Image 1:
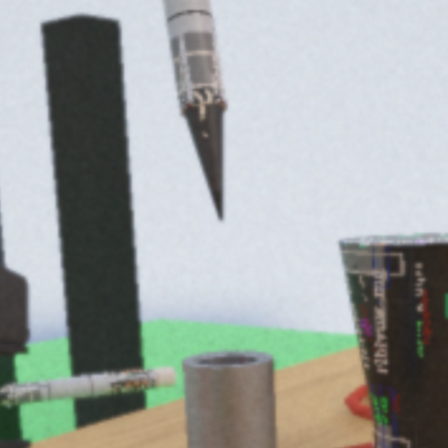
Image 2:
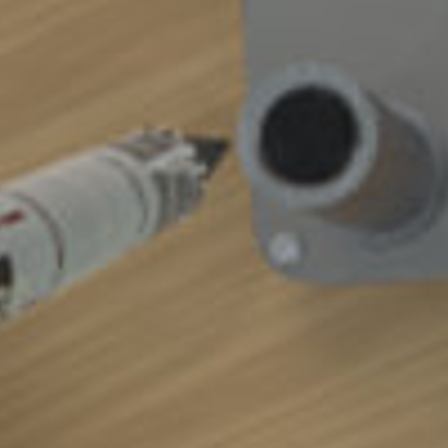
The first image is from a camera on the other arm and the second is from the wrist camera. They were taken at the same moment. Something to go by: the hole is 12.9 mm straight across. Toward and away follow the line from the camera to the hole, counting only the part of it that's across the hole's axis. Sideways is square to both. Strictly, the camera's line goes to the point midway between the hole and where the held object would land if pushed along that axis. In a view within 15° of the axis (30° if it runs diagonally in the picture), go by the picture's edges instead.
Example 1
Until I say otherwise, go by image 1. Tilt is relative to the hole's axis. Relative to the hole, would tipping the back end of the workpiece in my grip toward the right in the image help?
Yes
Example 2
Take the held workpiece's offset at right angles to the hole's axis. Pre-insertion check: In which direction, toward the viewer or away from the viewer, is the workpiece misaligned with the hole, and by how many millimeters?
Away from the viewer, 5 mm
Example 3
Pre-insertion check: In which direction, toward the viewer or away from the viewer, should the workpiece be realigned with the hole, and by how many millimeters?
Toward the viewer, 5 mm
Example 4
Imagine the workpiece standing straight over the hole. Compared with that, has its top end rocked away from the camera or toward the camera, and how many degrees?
Away from the camera, 14 degrees.
